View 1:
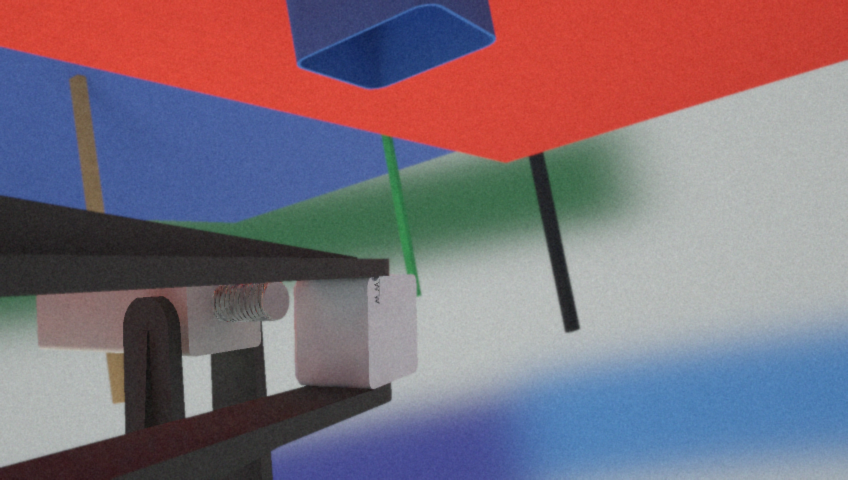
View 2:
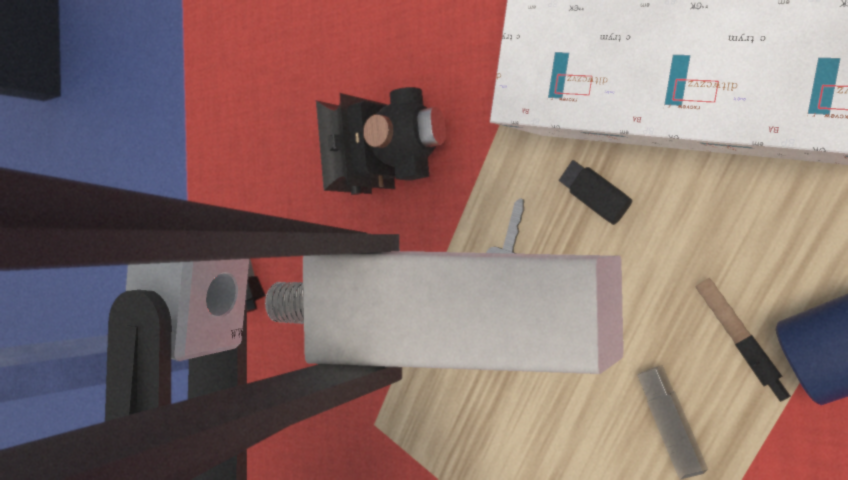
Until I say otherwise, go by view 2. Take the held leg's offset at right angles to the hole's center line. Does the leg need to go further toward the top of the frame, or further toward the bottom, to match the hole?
Further toward the bottom
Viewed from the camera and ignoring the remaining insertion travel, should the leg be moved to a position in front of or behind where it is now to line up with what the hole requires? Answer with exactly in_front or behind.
in_front
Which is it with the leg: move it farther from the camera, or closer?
Move it closer to the camera, 5 mm.
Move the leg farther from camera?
No
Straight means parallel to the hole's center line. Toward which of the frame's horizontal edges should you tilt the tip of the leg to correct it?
Toward the top edge
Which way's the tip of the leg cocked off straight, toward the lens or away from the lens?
Away
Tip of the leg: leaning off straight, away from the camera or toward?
Away
